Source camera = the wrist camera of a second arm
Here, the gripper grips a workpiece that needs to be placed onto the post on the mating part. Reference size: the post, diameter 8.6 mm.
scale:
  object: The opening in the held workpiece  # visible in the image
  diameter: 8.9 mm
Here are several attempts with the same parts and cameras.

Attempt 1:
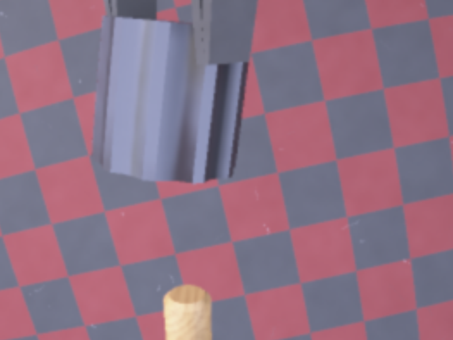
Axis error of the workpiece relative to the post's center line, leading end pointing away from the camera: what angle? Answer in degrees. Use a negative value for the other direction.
-4.9
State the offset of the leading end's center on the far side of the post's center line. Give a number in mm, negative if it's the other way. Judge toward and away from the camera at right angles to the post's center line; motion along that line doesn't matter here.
-2
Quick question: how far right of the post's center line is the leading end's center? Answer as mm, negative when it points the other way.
-3
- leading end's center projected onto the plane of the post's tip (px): (171, 300)
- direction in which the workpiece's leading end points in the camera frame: [-0.12, 0.93, 0.33]

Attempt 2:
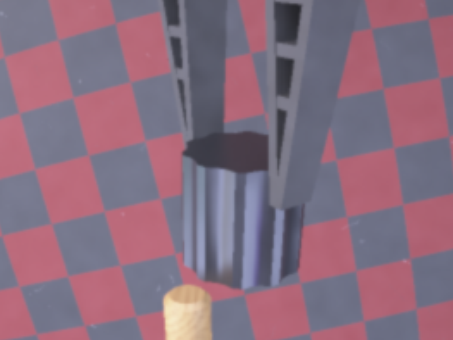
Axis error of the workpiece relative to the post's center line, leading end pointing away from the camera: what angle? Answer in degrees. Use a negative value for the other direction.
1.1
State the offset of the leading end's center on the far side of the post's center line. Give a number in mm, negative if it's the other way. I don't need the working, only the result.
11
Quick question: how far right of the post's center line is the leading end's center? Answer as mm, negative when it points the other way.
10
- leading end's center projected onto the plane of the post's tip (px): (241, 263)
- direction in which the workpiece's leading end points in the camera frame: [-0.01, 0.90, 0.44]

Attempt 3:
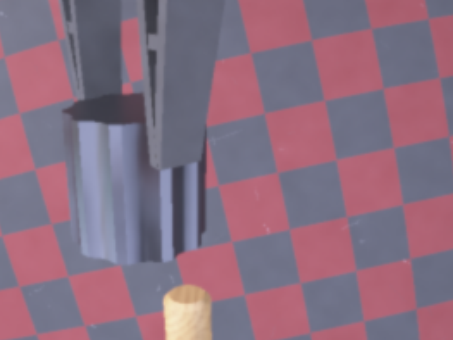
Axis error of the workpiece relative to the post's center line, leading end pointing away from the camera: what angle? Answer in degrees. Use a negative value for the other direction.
-0.7
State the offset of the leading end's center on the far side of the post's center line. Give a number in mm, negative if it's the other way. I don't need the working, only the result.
1
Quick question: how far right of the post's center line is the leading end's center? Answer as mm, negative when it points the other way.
-8
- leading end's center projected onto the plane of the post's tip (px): (144, 294)
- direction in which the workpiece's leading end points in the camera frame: [-0.01, 0.91, 0.41]

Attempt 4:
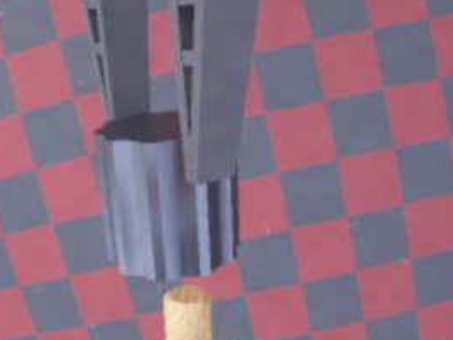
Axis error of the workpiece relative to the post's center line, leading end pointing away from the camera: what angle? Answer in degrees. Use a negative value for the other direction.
-2.8
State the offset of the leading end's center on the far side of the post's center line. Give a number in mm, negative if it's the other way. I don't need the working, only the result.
0
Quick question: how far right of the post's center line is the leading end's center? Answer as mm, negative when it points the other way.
-2
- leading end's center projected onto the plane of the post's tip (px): (176, 294)
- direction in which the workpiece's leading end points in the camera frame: [0.04, 0.92, 0.38]

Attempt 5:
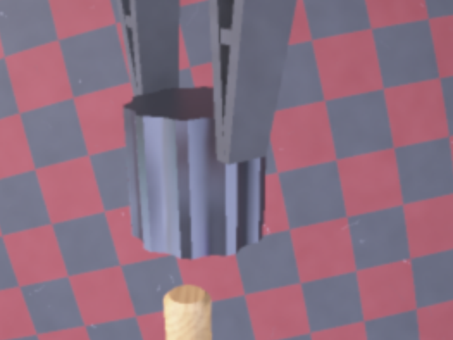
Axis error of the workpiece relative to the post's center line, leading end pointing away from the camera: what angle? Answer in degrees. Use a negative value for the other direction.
0.0
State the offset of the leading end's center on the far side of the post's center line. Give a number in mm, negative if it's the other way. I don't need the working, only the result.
1
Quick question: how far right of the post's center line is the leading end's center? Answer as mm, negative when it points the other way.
2
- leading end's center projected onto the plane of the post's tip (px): (200, 289)
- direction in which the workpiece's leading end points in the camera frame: [0.01, 0.90, 0.43]

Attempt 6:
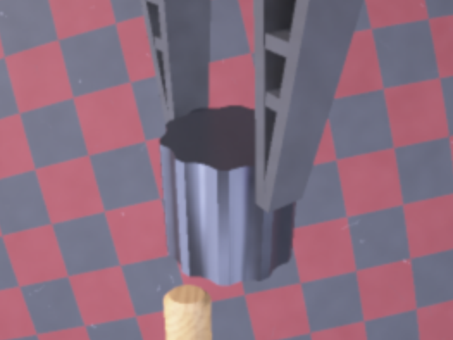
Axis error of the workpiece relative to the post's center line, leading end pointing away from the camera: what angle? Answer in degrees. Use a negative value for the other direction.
10.7
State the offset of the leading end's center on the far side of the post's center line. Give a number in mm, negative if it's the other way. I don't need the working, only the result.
5
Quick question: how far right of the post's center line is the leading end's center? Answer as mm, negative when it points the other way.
8
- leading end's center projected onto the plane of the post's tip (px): (230, 279)
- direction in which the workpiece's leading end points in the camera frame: [0.01, 0.81, 0.59]

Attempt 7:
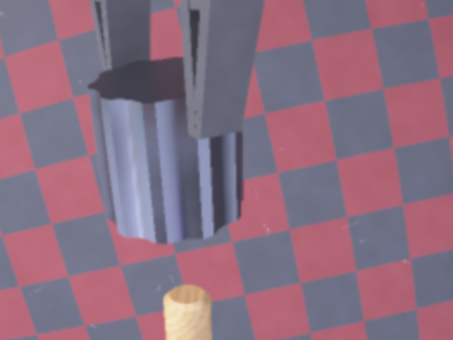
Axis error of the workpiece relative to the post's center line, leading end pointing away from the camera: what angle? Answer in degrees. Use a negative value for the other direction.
5.9
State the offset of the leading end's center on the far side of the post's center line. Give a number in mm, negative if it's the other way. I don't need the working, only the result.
-1
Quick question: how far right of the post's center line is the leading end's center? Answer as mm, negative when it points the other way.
-1
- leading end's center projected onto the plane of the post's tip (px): (179, 297)
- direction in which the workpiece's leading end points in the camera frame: [0.04, 0.85, 0.52]

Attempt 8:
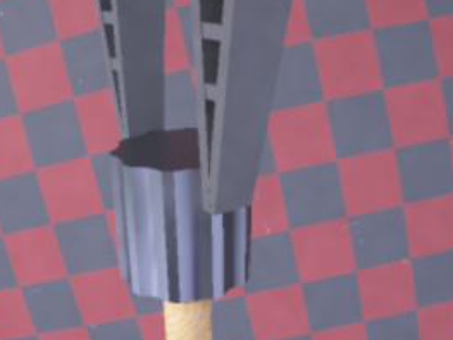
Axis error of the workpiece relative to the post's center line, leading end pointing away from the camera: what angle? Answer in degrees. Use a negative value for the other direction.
0.0
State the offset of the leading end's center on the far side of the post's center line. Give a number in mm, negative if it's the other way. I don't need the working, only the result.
0
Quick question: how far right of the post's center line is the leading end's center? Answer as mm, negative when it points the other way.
0
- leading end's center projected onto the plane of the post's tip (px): (187, 294)
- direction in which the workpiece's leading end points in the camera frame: [0.01, 0.90, 0.43]
